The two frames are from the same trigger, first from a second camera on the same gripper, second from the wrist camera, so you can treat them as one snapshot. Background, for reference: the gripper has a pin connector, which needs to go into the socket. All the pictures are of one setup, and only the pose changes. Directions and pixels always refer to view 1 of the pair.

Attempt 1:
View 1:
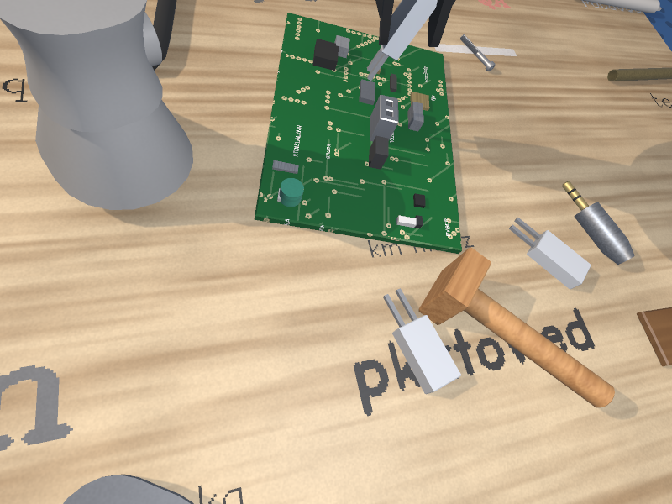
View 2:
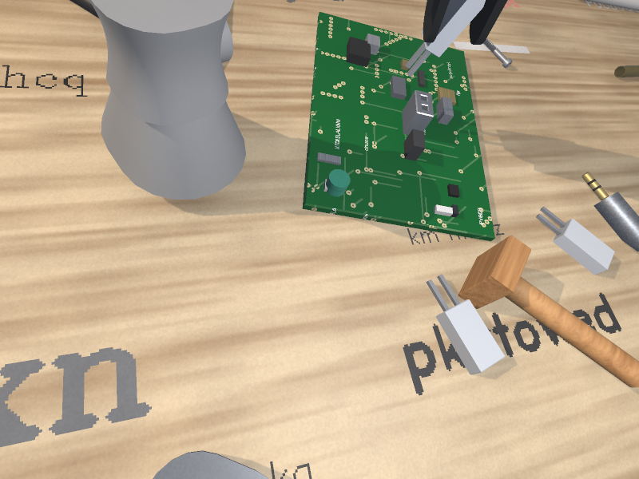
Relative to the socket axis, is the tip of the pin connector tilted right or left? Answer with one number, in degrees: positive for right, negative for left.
-12.7

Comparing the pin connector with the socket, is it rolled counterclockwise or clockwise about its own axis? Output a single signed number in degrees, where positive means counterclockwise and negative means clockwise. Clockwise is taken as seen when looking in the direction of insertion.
0.0

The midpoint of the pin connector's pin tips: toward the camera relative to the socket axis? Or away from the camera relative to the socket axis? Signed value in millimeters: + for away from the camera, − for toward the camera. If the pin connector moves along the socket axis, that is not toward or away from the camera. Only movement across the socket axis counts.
+1

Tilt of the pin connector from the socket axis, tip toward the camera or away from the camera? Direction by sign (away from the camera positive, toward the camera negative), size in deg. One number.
-11.4

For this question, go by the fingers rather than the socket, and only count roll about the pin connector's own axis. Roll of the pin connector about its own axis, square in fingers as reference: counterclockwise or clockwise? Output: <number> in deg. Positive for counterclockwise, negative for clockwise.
+3.9
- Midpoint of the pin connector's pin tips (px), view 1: (369, 74)
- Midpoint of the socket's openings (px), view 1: (389, 107)

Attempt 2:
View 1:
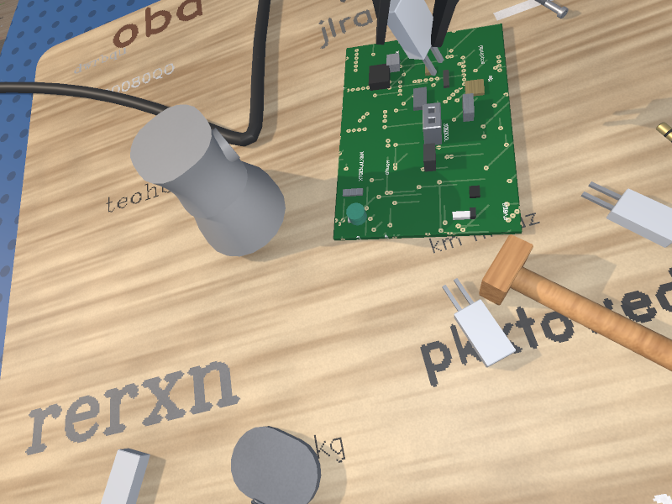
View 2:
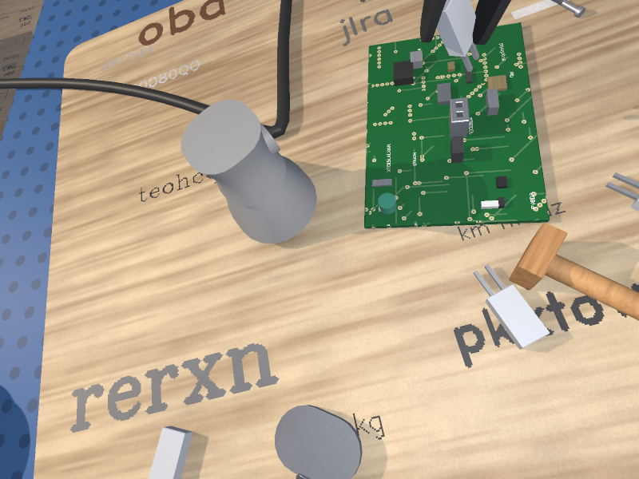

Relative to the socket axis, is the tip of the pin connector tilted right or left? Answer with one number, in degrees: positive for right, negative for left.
+20.0

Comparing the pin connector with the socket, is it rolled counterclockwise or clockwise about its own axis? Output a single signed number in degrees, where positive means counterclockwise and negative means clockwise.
-31.2

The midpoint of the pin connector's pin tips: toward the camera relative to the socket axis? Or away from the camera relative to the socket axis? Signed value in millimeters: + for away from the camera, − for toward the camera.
0

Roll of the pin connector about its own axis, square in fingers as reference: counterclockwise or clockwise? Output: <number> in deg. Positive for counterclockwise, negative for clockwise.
-30.8
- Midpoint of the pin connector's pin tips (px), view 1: (437, 67)
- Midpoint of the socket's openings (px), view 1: (431, 115)

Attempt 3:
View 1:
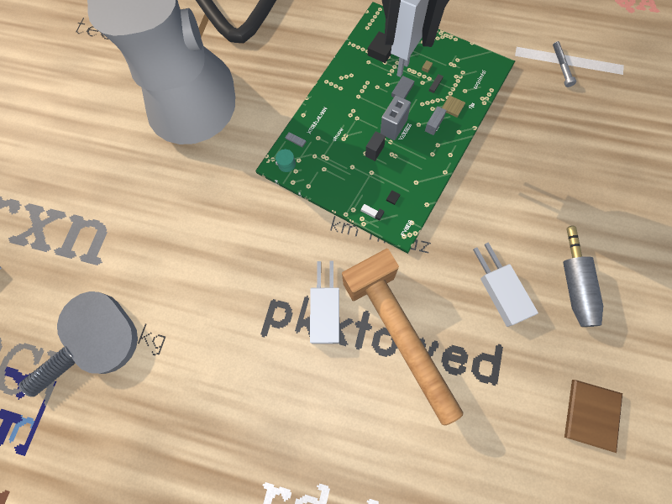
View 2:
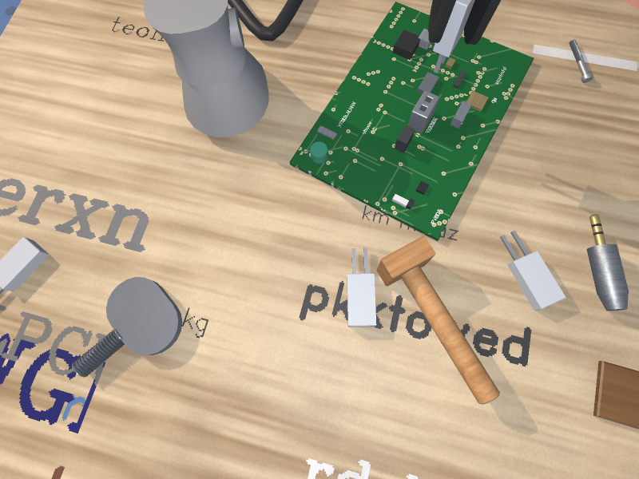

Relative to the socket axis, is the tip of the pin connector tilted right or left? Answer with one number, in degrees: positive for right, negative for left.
0.0

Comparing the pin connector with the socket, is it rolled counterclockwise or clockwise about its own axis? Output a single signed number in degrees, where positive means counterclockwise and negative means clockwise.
0.0

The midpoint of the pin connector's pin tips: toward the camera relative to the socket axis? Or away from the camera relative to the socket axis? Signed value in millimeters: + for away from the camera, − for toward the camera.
0

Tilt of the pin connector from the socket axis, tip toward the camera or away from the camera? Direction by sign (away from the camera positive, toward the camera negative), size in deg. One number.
0.0

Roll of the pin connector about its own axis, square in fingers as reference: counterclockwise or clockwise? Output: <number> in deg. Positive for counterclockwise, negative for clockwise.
-26.8
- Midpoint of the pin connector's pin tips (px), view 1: (402, 69)
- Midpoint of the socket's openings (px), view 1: (396, 109)

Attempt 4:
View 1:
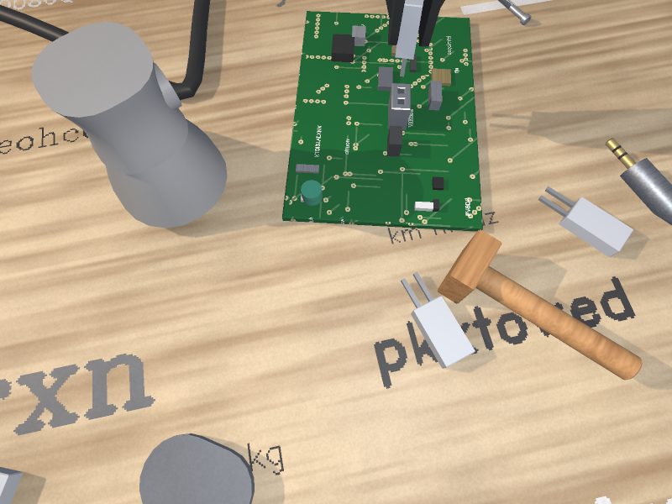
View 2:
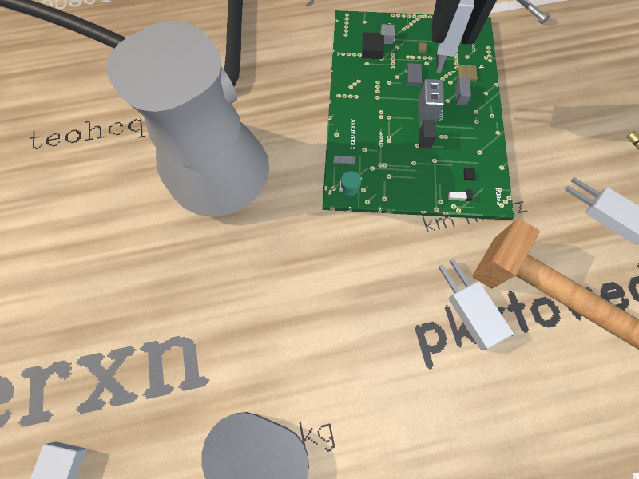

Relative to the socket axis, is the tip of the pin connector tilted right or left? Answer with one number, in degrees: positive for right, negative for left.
+1.8

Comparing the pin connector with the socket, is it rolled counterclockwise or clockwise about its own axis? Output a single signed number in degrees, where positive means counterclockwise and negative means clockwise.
-7.5

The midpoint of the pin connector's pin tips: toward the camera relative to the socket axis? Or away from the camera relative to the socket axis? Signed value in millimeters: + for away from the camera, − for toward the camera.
+3

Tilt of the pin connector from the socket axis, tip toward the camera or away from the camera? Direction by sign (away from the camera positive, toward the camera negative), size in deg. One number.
+5.5

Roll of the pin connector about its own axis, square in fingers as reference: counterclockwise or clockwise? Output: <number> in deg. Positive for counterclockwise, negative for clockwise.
-7.4
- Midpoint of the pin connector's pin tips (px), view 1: (403, 68)
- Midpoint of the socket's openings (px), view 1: (401, 95)

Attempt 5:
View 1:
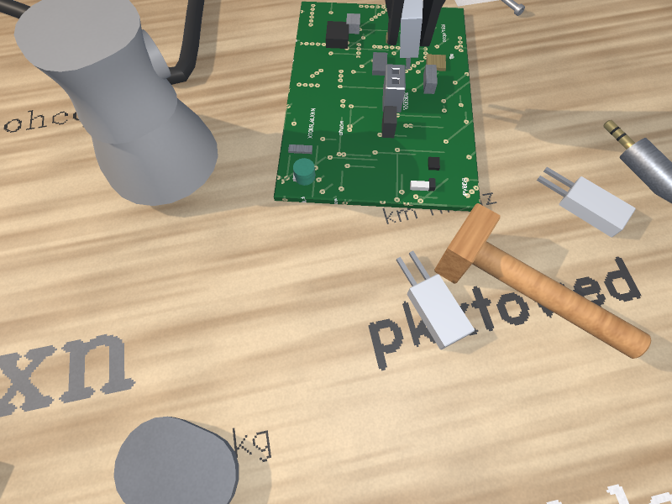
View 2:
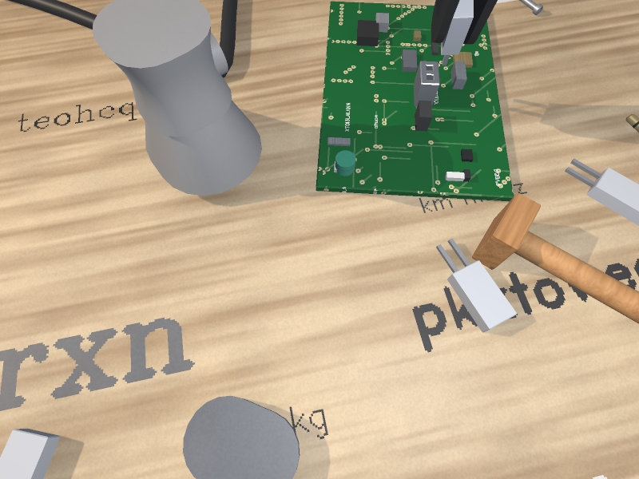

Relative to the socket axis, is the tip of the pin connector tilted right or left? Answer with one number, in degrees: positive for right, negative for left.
+4.0

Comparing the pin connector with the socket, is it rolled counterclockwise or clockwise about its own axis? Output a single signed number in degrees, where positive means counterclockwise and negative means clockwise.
0.0

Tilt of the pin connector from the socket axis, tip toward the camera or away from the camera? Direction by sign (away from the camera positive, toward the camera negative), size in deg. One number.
+20.6

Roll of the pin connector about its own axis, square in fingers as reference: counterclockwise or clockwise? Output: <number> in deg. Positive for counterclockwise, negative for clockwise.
+1.2
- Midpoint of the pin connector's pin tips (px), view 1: (408, 60)
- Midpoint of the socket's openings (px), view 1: (395, 75)
